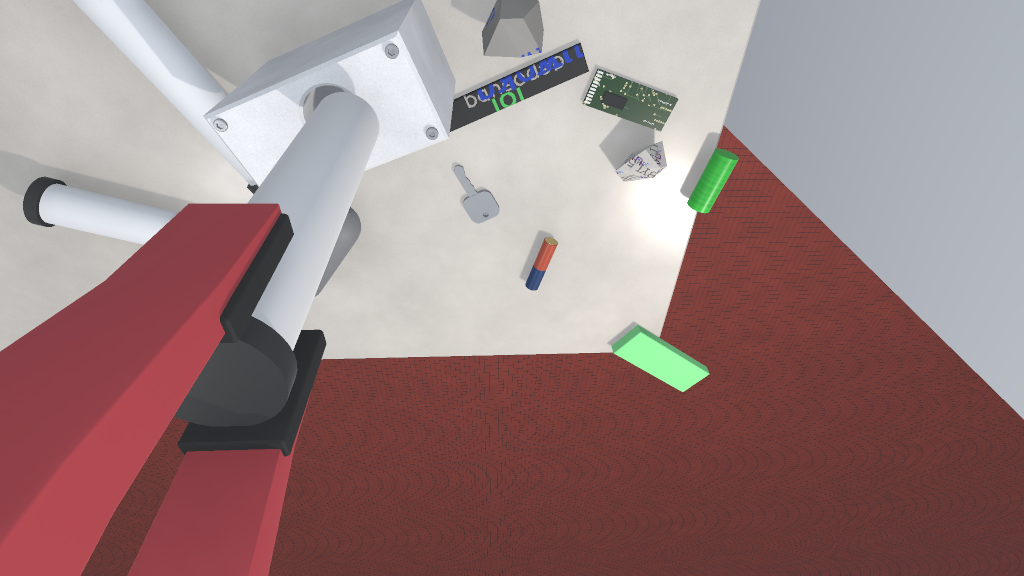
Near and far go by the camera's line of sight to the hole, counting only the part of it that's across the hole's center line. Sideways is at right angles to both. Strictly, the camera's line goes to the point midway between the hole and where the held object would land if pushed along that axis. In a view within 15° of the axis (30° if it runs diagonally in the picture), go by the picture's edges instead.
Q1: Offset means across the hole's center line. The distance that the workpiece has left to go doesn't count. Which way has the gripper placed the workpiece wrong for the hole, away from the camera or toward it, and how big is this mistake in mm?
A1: Toward the camera, 7 mm.
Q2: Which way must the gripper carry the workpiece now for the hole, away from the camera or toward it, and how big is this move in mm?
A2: Away from the camera, 7 mm.
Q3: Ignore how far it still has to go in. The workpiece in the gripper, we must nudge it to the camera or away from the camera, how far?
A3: Away from the camera, 7 mm.
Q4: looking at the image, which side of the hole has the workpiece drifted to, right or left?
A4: right
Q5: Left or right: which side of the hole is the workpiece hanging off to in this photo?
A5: right
